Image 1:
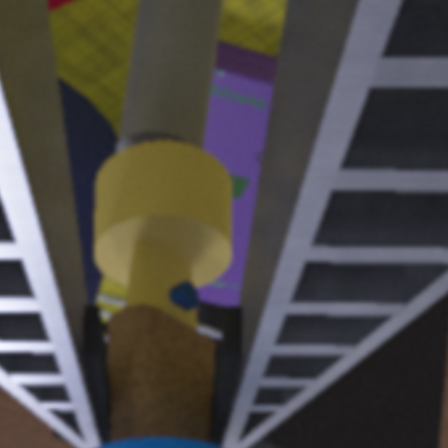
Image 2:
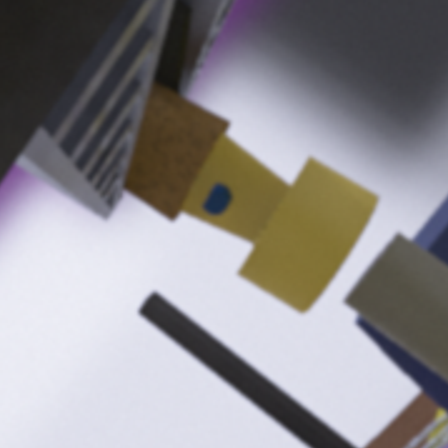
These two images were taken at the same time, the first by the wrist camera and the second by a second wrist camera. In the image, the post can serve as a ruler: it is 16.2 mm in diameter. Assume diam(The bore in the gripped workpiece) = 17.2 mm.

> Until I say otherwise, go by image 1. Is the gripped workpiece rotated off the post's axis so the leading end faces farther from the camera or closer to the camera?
farther
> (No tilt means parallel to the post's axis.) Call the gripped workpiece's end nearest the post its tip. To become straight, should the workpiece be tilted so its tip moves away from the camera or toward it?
It should be tilted so its tip moves toward the camera.
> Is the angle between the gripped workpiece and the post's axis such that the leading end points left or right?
left
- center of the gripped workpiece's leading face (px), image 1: (164, 187)
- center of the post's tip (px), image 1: (158, 159)
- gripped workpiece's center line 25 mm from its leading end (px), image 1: (162, 309)
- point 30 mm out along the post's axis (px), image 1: (137, 308)
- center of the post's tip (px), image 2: (369, 267)
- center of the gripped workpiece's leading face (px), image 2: (339, 256)
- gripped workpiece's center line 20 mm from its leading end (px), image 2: (245, 200)
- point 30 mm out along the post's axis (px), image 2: (238, 171)
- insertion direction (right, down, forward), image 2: [0.78, 0.61, -0.17]
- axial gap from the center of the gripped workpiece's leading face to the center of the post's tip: 5.4 mm
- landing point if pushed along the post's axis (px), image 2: (364, 274)
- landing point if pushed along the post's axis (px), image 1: (167, 160)
